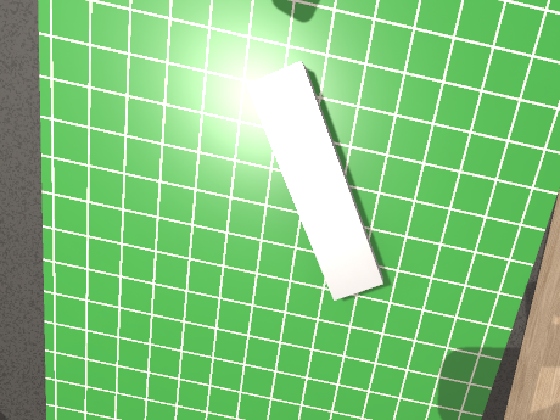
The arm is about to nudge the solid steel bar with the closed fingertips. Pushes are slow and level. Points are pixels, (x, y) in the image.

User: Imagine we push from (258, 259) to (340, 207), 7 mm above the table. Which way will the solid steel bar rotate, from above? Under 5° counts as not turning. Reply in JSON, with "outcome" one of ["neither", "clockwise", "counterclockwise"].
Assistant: {"outcome": "counterclockwise"}
